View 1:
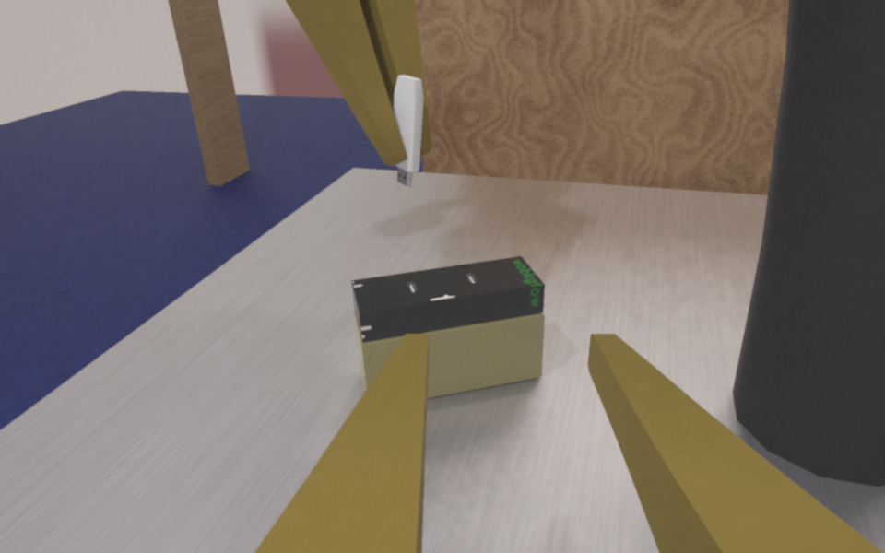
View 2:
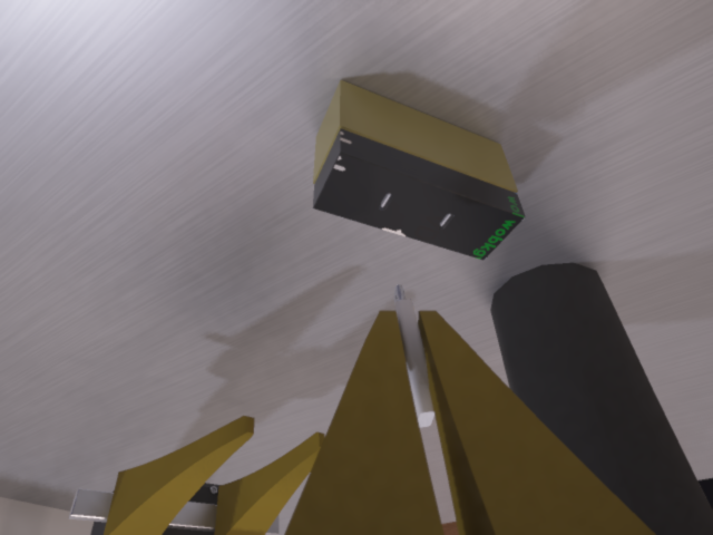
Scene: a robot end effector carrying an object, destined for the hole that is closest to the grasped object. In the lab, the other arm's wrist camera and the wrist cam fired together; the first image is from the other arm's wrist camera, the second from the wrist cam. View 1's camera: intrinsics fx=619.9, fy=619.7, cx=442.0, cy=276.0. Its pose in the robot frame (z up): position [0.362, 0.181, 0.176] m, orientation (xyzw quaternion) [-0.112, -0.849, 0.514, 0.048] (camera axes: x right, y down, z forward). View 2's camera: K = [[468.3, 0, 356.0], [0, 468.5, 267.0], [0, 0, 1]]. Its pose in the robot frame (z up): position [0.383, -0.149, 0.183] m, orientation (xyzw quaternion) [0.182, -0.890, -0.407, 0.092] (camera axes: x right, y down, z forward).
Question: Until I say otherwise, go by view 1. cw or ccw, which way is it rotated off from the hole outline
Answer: ccw
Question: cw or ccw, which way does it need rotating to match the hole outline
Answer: cw
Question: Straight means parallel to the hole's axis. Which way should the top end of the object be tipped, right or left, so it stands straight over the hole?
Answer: It should be tipped left.
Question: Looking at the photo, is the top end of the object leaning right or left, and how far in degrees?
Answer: Right, 6°
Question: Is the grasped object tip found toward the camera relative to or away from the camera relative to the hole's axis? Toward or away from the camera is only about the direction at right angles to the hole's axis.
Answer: Away
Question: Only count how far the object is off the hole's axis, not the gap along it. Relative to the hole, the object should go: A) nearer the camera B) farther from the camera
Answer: A
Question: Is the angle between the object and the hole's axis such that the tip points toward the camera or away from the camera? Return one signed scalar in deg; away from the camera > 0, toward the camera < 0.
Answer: -1
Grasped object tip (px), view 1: (404, 184)
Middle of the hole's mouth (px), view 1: (412, 286)
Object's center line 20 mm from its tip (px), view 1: (406, 133)
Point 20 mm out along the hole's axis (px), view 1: (409, 244)
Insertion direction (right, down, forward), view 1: [0.03, 0.88, 0.47]
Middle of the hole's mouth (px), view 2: (386, 202)
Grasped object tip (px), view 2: (398, 291)
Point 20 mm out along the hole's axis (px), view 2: (389, 240)
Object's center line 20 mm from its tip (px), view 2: (410, 349)
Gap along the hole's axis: 44.6 mm
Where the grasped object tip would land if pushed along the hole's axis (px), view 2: (389, 197)
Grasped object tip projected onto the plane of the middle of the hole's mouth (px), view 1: (410, 283)
